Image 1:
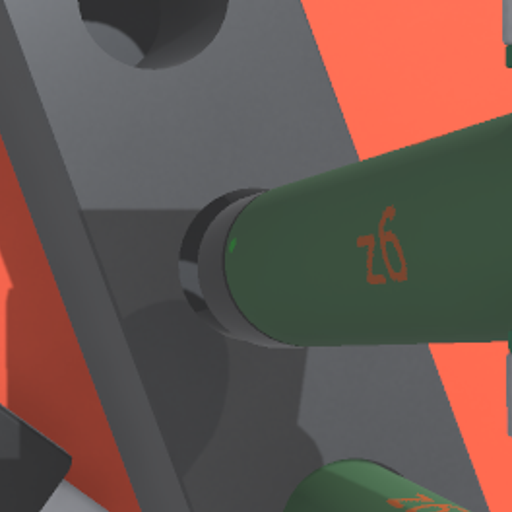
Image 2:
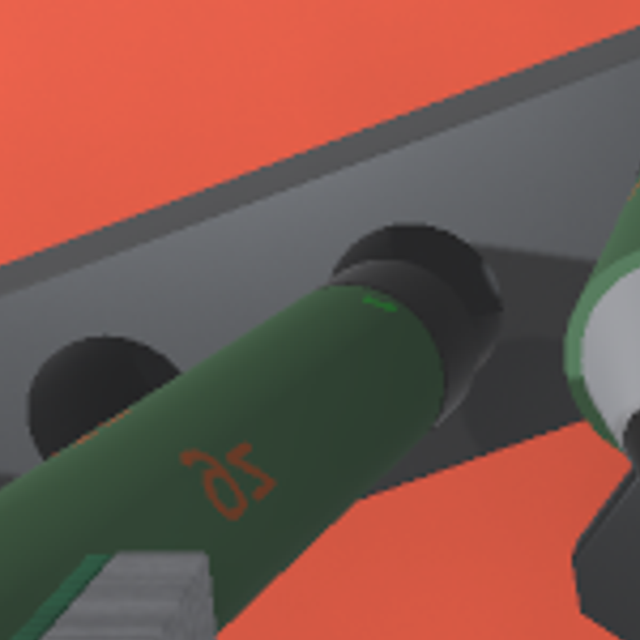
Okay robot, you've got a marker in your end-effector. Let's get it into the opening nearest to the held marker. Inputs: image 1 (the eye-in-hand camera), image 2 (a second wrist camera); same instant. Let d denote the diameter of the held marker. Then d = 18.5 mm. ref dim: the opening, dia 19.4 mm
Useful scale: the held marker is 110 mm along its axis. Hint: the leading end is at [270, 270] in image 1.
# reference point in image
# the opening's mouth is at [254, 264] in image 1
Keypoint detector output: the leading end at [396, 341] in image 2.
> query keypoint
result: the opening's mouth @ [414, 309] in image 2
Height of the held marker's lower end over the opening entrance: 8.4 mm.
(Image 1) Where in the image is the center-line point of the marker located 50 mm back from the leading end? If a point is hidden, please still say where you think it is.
[478, 235]

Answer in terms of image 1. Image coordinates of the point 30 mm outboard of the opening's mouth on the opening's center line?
[355, 288]

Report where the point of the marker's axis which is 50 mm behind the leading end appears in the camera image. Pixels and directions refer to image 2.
[154, 532]

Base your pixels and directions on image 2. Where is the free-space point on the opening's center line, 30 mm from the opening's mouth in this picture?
[341, 400]

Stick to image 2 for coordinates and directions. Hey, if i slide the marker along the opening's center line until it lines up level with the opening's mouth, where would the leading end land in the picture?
[414, 318]

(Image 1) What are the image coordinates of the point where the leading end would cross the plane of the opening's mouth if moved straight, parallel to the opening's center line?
[245, 264]

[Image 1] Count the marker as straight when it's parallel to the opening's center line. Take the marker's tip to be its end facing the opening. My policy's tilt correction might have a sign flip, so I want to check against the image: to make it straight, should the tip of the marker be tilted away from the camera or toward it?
The tip should be tilted toward the camera.

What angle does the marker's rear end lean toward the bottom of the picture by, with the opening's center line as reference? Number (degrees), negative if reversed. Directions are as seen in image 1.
-8

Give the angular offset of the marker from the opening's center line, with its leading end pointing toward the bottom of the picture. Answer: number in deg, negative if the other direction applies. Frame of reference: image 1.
8

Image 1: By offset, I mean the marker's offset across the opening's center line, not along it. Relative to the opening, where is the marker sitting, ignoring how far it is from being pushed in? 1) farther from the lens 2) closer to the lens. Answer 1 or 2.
2

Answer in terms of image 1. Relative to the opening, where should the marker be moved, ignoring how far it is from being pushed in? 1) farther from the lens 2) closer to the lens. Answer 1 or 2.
1
